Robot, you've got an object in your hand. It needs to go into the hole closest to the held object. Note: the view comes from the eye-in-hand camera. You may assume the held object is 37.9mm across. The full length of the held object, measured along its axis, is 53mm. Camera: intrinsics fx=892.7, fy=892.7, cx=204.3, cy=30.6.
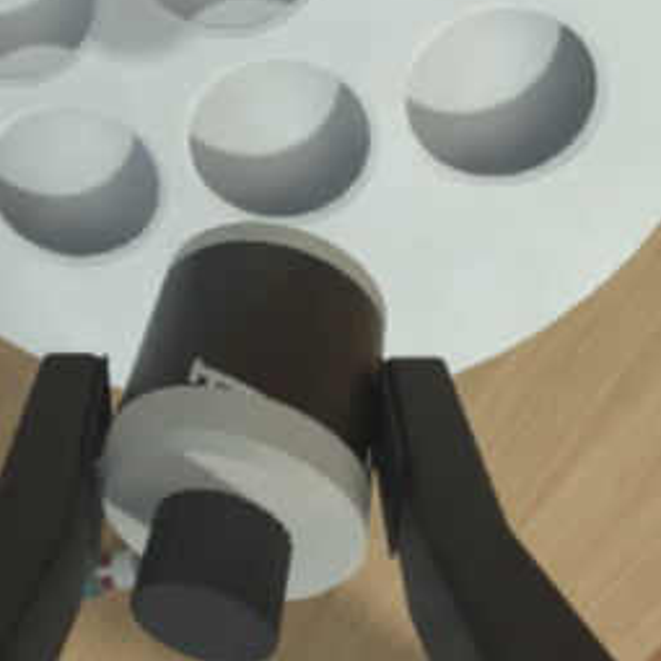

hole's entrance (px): (279, 144)
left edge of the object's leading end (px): (180, 282)
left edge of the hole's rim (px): (188, 146)
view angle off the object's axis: 49.5°
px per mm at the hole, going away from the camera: 3.8
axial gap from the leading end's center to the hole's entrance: 55.0 mm
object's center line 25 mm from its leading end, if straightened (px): (278, 406)
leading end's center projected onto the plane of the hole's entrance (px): (271, 139)
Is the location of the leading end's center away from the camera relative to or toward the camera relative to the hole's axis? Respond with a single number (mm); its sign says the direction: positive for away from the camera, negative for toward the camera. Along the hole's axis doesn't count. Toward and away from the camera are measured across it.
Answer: -1.2
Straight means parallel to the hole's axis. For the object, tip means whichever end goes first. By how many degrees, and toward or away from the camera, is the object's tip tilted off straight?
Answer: 10.1 degrees, toward the camera.
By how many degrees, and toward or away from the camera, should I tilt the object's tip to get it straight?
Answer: 10.1 degrees, away from the camera.
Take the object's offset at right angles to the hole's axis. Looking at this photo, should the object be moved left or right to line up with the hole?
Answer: It should be moved right.
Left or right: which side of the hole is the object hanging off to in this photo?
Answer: left
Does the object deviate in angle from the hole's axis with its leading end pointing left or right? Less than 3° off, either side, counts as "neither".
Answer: right
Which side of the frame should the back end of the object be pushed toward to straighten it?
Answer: Right
